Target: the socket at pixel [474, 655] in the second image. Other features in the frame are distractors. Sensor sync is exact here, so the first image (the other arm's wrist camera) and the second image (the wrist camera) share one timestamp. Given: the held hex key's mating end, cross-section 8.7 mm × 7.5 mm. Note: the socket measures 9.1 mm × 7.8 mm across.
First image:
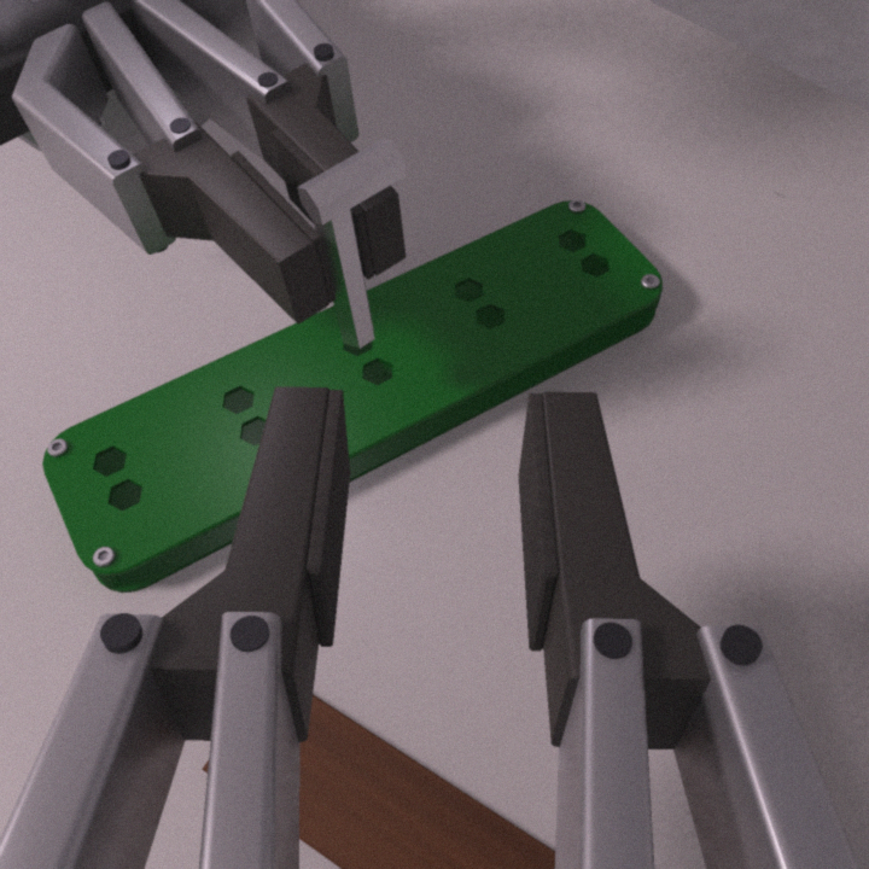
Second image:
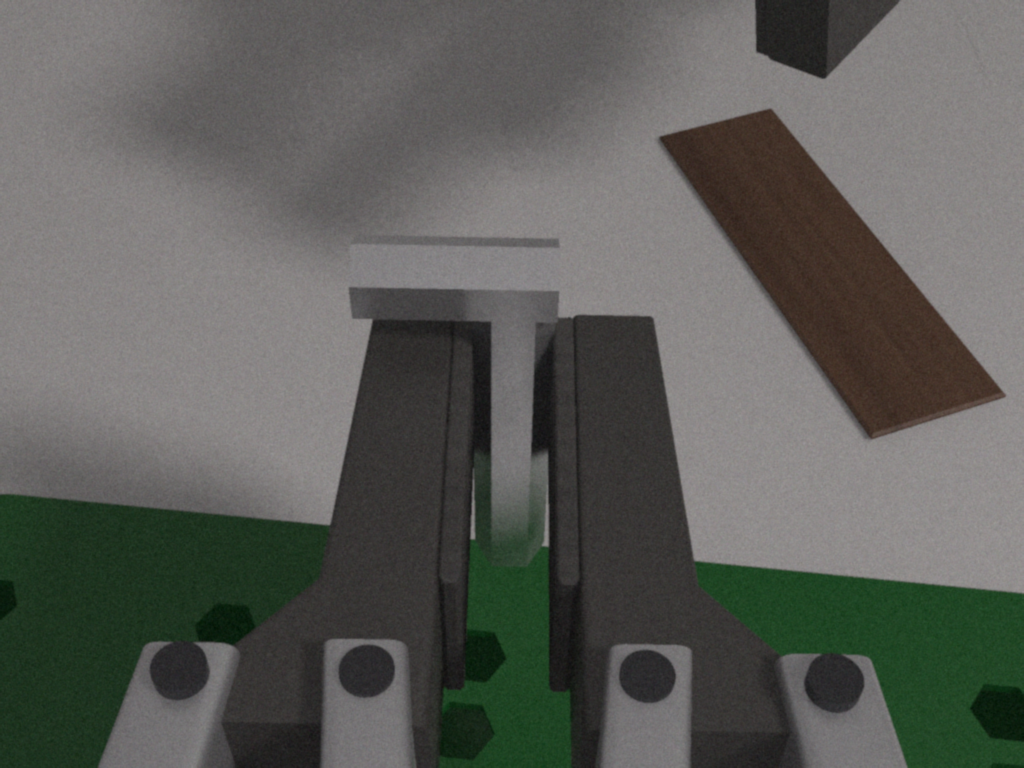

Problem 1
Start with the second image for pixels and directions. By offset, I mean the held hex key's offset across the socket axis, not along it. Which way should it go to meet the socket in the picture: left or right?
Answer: Left
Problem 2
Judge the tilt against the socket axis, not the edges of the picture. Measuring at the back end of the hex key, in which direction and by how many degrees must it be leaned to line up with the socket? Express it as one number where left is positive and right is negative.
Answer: +2.3°
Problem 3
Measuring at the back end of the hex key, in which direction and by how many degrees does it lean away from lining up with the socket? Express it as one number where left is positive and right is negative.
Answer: -2.3°
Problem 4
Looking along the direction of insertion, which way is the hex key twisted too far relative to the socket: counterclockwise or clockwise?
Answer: counterclockwise
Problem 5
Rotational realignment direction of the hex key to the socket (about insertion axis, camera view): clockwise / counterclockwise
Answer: clockwise
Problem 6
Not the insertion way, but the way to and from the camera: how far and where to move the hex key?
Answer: 2.5 mm closer to the camera
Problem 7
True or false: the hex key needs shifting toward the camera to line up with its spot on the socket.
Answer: True
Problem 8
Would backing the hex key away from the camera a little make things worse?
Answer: Yes
